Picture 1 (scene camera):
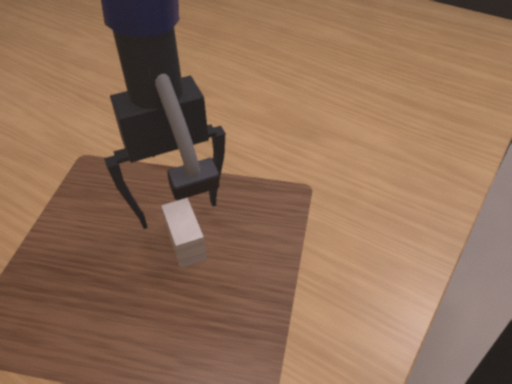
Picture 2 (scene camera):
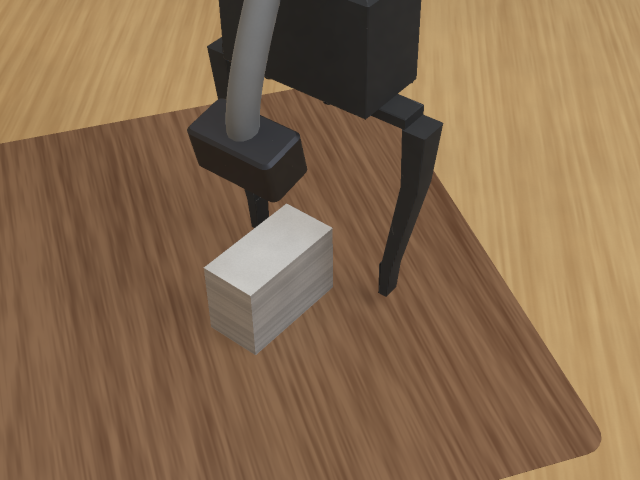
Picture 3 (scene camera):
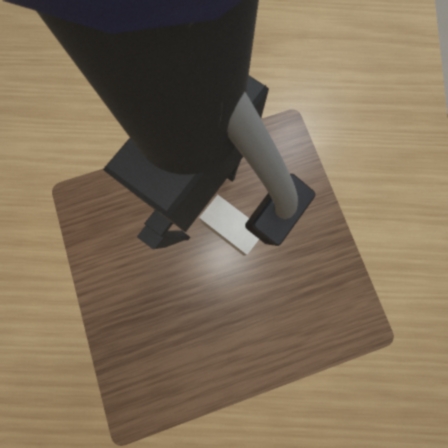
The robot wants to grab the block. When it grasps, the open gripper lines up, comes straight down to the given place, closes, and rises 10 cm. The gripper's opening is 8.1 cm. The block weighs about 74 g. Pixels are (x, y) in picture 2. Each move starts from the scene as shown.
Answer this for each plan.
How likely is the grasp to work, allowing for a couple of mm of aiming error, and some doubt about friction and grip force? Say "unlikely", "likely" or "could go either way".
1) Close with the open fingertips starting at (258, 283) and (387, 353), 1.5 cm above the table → unlikely
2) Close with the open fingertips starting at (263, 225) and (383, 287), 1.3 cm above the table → unlikely
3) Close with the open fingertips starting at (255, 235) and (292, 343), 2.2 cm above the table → likely
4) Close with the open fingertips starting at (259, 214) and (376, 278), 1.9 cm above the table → could go either way
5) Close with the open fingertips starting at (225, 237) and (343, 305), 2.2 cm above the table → likely
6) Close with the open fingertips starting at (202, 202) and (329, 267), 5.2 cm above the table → unlikely
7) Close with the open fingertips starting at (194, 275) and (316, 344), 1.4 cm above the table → likely
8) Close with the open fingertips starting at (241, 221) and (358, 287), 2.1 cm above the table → likely
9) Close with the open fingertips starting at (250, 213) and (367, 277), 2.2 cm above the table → likely
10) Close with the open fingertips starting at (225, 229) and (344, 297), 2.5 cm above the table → likely
